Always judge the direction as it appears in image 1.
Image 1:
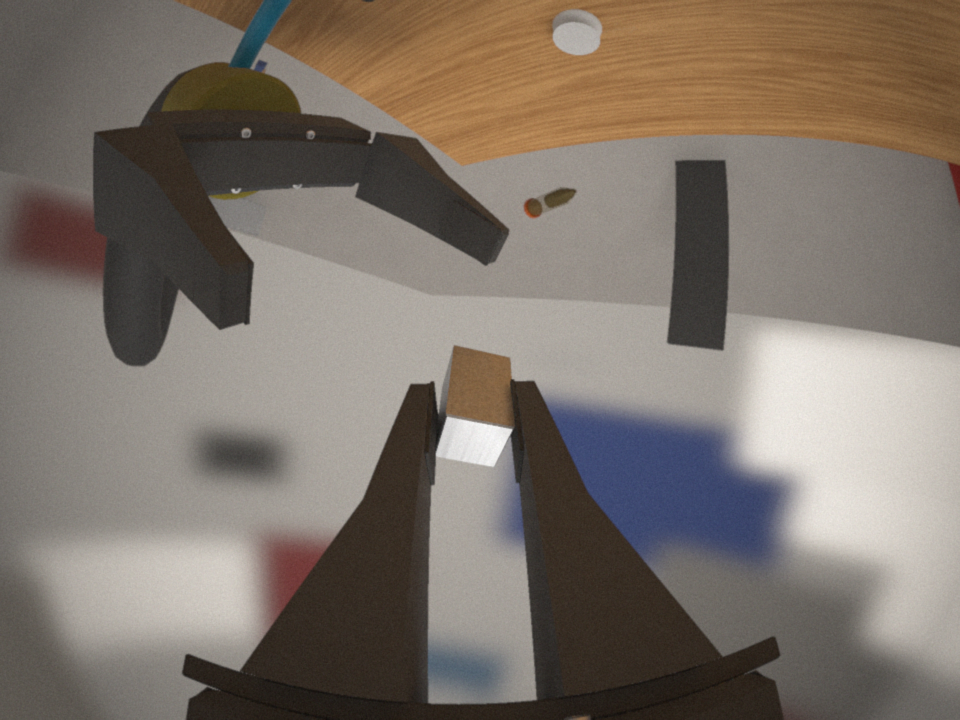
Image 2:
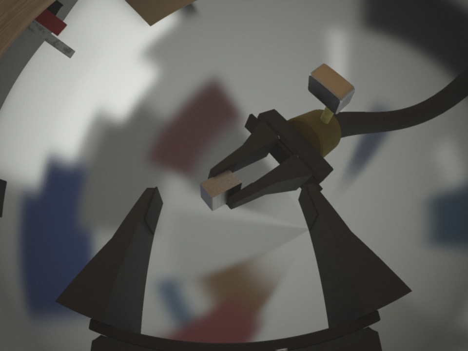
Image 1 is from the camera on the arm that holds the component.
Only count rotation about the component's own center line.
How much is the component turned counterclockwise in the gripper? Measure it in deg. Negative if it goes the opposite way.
-15

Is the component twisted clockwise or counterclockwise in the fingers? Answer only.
Clockwise

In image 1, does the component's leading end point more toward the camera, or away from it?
Away
